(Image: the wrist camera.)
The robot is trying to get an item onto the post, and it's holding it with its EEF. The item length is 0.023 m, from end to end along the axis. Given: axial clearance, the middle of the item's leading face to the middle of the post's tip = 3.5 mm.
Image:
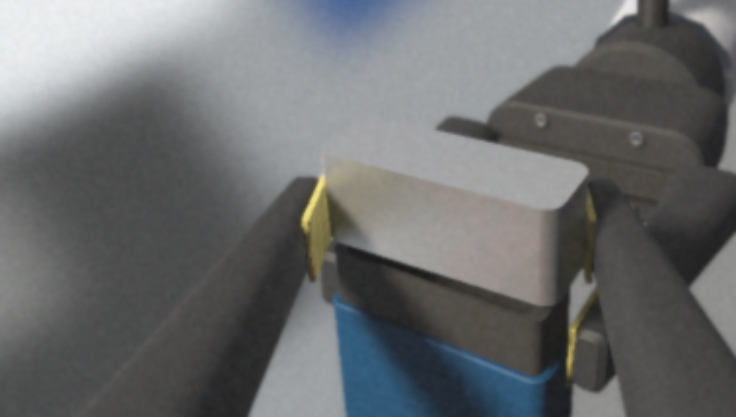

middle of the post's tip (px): (448, 264)
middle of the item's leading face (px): (453, 247)
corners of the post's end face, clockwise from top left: (330, 248), (374, 215), (574, 280), (540, 324)
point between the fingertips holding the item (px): (454, 204)
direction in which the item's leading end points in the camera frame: [0.02, 0.90, 0.43]
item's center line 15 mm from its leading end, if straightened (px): (452, 190)
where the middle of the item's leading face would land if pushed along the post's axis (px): (454, 260)
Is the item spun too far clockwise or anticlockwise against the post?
anticlockwise
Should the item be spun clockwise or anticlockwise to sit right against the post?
clockwise
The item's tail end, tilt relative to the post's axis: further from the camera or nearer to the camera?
nearer
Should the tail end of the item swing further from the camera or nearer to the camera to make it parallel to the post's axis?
further
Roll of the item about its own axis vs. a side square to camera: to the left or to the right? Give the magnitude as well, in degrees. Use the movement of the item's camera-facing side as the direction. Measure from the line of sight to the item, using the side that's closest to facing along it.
32 deg left
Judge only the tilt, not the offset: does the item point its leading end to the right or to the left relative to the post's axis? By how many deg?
1 deg right
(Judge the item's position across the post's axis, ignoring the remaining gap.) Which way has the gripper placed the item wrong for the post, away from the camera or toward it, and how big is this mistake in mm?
Away from the camera, 1 mm.
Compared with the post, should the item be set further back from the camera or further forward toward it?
Further forward
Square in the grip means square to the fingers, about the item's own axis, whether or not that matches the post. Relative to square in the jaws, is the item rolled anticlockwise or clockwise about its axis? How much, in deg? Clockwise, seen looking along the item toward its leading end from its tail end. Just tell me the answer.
27 deg clockwise
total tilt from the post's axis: 2 deg
